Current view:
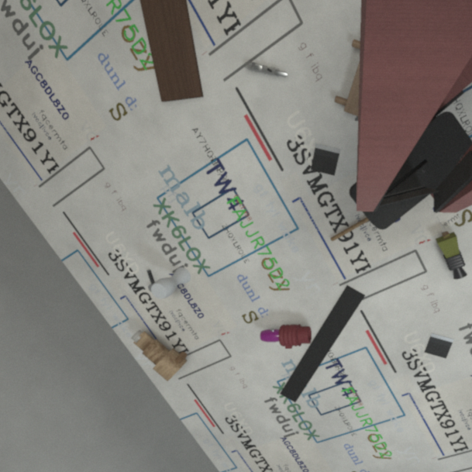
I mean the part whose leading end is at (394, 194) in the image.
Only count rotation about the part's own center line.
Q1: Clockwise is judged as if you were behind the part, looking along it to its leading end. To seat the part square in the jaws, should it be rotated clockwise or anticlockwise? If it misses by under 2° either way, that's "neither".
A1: Clockwise
